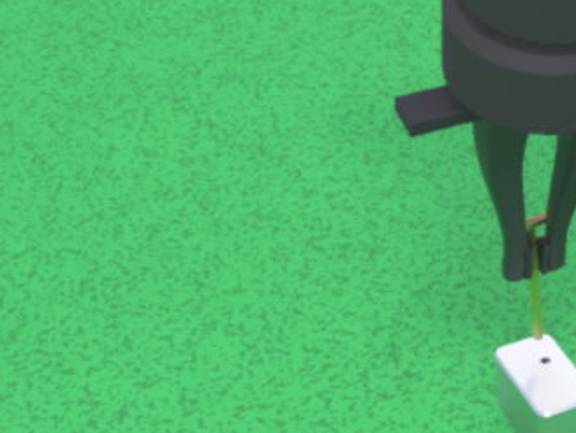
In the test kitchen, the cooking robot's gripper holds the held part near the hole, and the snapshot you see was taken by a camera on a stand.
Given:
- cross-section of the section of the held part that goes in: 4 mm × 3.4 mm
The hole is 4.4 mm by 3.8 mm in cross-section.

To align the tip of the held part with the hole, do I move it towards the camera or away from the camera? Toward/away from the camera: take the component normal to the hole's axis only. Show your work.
Bottom at [538, 338], hole at [545, 360]
Gap along the axis ≈ 6.9 mm
Pushed straight in, it lands at [539, 353]
Its miss has a component of 7.2 px away from the camera
Scale that way ≈ 1.69 px/mm
Offset = 7.2 / 1.69 = 4.3 mm
Final answer: towards

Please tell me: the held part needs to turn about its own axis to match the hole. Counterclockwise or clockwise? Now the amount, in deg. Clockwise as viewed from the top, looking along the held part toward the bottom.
Unclear from this view: probably between 56° clockwise and 5° counterclockwise. I'd look again from closer, or from another side.

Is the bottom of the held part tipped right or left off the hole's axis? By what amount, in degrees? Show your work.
Bottom at [538, 338]
50 mm back along its center line: [529, 219]
If it were straight, that would be at [529, 219]
The difference has a component of 0.0 px right
At about 2.97 px/mm, that's 0.0 / 2.97 = 0.0 mm
Its top leans asin(0.0 / 50) = 0° that way
Final answer: 0°

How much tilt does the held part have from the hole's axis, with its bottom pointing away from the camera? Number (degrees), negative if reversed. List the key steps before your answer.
If it were straight, the held part would be seen about 54° from end-on
It's seen about 54° from end-on
Its top leans 54 - 54 = 0°
Final answer: 0
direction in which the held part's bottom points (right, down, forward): [0.01, 0.81, 0.59]
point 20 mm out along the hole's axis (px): [542, 314]
